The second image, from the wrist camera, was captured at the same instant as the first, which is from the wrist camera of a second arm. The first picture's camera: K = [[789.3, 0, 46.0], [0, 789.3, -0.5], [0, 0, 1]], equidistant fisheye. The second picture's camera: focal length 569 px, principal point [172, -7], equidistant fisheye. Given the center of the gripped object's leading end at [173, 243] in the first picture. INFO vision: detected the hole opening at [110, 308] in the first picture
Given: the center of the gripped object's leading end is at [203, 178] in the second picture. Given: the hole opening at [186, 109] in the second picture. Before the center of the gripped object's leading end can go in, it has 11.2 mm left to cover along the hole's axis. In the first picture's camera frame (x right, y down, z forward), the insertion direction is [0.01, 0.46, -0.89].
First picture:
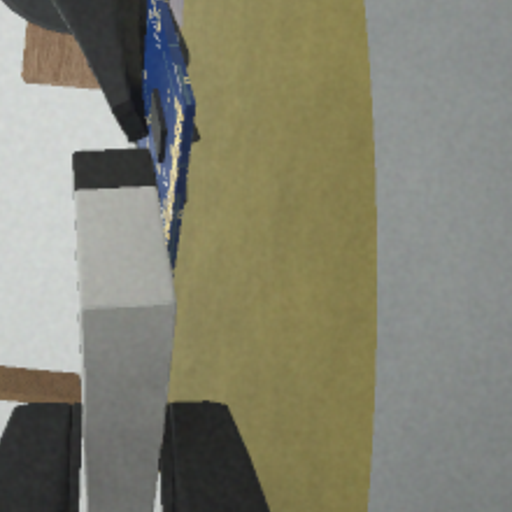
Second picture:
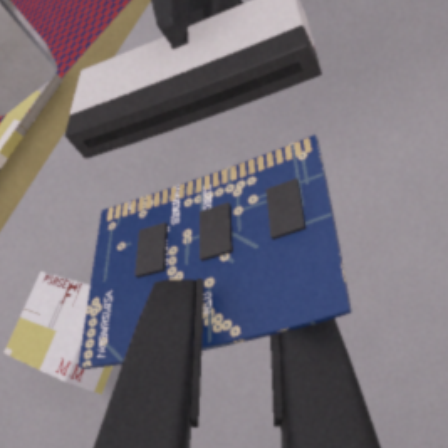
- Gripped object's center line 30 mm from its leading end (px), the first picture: [151, 124]
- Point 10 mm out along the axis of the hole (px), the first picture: [106, 257]
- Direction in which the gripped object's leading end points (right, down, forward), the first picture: [0.01, 0.46, -0.89]
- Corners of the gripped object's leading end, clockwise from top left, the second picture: [103, 208], [312, 134], [315, 139], [107, 212]
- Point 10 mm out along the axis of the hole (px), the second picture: [185, 143]
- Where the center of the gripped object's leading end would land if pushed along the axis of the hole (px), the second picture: [202, 140]
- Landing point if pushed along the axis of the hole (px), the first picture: [183, 298]
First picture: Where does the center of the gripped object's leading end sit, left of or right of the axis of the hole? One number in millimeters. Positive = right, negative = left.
10.2
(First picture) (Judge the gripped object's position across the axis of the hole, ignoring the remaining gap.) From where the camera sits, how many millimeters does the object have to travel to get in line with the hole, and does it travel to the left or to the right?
10.2 mm, to the left
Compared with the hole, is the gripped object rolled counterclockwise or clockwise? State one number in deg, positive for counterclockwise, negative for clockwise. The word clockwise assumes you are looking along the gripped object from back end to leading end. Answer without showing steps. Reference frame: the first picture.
2
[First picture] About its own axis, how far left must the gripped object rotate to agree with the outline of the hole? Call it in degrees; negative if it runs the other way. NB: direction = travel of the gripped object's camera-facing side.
2
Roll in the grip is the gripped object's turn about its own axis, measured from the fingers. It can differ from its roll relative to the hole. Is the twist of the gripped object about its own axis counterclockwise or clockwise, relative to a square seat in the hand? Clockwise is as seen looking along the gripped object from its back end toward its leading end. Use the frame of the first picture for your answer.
Counterclockwise
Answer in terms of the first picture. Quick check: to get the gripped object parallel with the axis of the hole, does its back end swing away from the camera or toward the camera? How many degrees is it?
0 deg
